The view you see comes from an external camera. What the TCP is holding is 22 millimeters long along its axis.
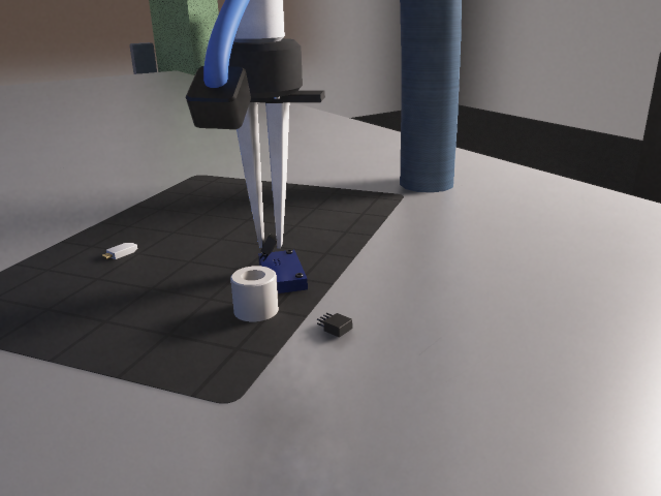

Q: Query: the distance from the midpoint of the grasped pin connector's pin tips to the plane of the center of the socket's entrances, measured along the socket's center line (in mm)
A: 2 mm

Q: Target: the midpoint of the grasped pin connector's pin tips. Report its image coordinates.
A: (262, 258)

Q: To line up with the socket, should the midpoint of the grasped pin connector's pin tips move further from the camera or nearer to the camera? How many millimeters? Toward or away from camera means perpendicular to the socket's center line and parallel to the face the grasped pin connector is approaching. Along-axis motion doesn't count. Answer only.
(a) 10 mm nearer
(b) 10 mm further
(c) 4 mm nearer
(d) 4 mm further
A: c

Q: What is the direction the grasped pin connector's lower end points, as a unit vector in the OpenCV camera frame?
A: [-0.45, 0.86, 0.24]

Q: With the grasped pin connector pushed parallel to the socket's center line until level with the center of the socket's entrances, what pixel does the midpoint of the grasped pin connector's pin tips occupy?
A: (262, 261)

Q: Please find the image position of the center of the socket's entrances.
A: (276, 261)

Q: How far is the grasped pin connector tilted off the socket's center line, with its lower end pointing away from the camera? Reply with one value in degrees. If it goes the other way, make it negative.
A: -4

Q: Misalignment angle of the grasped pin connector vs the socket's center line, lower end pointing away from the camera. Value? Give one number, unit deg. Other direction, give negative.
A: -4

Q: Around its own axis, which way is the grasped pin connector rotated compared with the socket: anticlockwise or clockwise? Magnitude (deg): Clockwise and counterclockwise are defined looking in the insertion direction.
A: Hard to tell from this view: somewhere between 33° clockwise and 2° anticlockwise. A closer look or another angle would help.

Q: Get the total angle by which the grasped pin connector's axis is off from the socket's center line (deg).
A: 29°

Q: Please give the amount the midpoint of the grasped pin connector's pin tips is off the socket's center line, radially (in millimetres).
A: 12 mm
